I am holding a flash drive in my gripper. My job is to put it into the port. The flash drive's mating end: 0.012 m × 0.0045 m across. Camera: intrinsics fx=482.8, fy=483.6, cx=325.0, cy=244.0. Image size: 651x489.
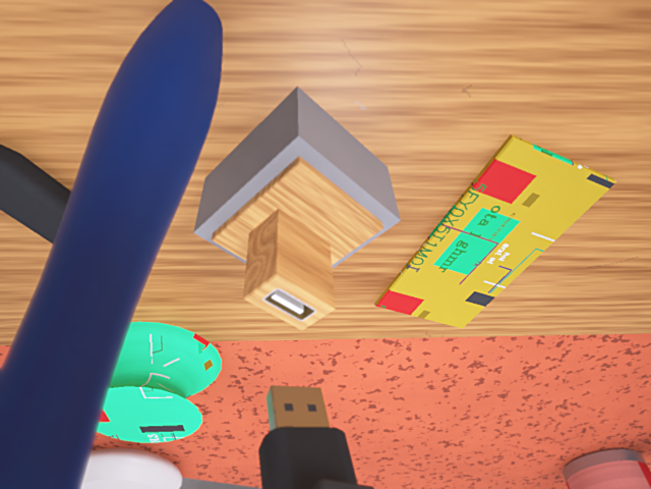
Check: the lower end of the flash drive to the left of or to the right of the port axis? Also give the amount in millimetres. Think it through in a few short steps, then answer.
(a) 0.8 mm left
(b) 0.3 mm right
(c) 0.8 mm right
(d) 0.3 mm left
Tip at (293,391), port at (290,305)
Gap along the axis ≈ 19.6 mm
Pushed straight in, it lands at (293,321)
Its miss has a component of 3.2 px to the right
Scale that way ≈ 4.01 px/mm
Offset = 3.2 / 4.01 = 0.8 mm
Answer: c
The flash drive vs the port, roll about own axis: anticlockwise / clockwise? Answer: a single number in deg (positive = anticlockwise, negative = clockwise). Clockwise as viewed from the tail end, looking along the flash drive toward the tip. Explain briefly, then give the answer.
Across its tip, its midline runs from (267,390) to (318,392)
Matched to the port, that would run from (273,383) to (312,399)
So it's rolled about 25° anticlockwise
Answer: 25
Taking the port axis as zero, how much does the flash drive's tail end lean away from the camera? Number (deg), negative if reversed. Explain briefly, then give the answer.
Tip at (293,391)
10 mm back along its center line: (300,431)
If it were straight, that would be at (293,435)
The difference has a component of 2.4 px nearer to the camera
At about 2.12 px/mm, that's 2.4 / 2.12 = 1.1 mm
Its tail end leans asin(1.1 / 10) = 6° that way, so its tip points further from the camera
Answer: -6
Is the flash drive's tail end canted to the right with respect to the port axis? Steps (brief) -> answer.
Tip at (293,391)
10 mm back along its center line: (300,431)
If it were straight, that would be at (293,435)
The difference has a component of 6.8 px to the right
At about 4.76 px/mm, that's 6.8 / 4.76 = 1.4 mm
Its tail end leans asin(1.4 / 10) = 8° that way, so its tip points to the left
Answer: yes
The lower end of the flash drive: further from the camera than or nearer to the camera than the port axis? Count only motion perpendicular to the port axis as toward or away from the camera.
further
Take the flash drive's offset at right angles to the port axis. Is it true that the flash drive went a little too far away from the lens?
Yes
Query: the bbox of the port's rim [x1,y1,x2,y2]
[263, 288, 315, 320]
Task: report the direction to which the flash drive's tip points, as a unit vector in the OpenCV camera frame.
[-0.20, -0.60, 0.77]
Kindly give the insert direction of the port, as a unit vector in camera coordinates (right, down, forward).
[-0.05, -0.70, 0.72]
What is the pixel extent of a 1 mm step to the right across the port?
4.1
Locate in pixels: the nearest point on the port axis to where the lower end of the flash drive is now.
(289,376)
